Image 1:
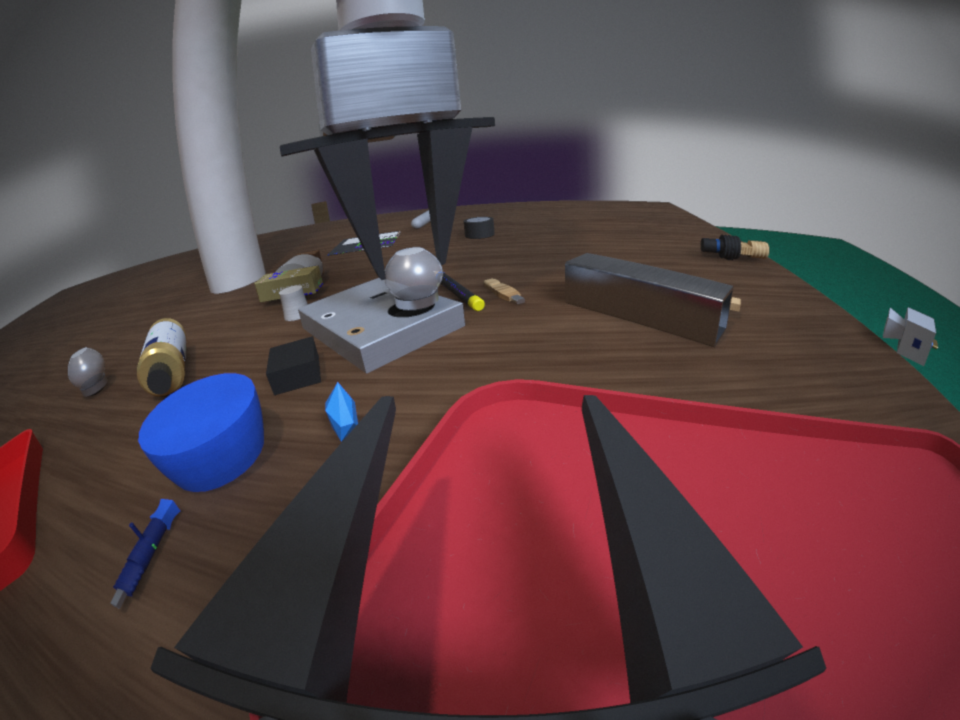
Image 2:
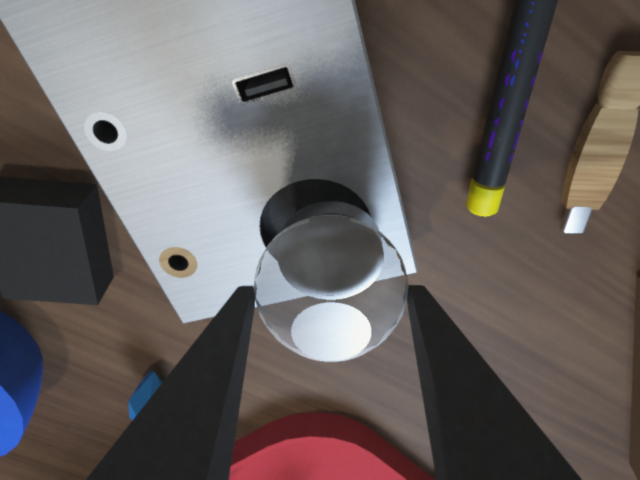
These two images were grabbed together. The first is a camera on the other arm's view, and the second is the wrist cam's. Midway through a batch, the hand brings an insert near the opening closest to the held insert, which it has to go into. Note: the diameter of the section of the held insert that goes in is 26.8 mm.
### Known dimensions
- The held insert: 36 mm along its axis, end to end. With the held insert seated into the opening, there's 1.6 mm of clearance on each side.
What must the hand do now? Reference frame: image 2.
Shift the insert 0.39 cm left and 0.24 cm towards the camera. Then slide it straight in.
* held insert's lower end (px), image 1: [418, 306]
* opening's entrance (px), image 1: [411, 307]
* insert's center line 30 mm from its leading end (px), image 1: [410, 260]
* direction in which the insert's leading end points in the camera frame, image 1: [0.09, 0.87, 0.49]
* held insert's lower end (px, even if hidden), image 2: [330, 237]
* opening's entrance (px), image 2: [315, 229]
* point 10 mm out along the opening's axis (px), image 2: [315, 251]
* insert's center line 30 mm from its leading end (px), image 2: [330, 314]
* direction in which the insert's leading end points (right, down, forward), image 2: [0.02, -0.56, 0.83]
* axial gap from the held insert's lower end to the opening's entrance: 0.01 cm
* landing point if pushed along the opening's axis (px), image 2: [330, 237]
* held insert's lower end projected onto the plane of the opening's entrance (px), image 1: [418, 307]

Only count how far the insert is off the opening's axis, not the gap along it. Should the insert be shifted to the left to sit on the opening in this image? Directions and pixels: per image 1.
Yes

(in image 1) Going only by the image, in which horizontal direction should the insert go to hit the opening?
Leftward

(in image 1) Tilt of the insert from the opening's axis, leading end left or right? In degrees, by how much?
0°
